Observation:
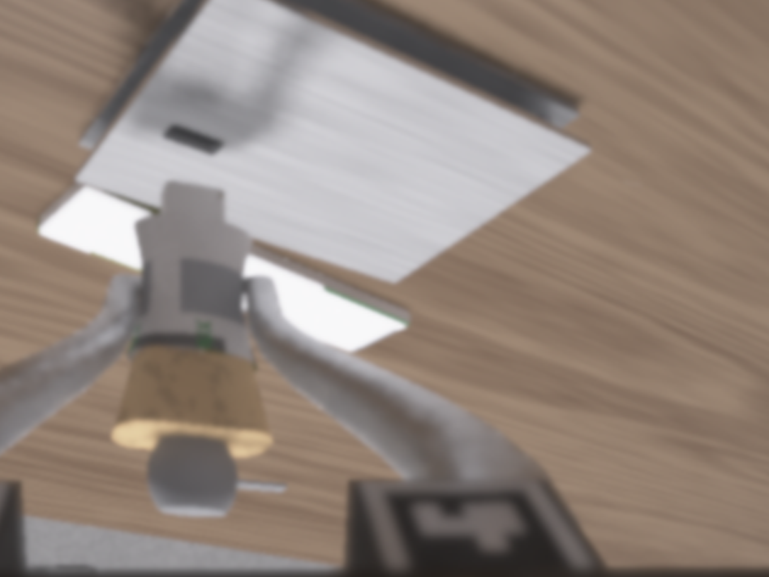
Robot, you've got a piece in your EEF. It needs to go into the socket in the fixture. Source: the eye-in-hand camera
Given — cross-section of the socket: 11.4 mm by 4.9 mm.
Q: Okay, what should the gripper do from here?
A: Roll the piece 13° clockwise, as seen from its back end. Then push it straight in.
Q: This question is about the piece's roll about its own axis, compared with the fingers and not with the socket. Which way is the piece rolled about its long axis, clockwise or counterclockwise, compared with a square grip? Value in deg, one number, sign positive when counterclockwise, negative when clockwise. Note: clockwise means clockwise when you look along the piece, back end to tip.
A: -17
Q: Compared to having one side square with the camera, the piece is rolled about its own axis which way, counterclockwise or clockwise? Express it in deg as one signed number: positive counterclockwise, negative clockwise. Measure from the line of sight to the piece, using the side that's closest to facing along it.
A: -17
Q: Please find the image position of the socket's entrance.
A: (193, 139)
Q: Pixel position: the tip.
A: (193, 191)
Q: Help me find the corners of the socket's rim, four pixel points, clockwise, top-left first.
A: (172, 122), (227, 142), (213, 156), (160, 137)
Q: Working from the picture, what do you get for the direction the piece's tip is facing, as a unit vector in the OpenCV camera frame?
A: [-0.01, -0.84, 0.54]
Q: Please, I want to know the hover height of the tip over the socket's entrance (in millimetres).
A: 11.7
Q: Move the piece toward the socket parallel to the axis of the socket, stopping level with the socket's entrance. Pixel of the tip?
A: (193, 139)
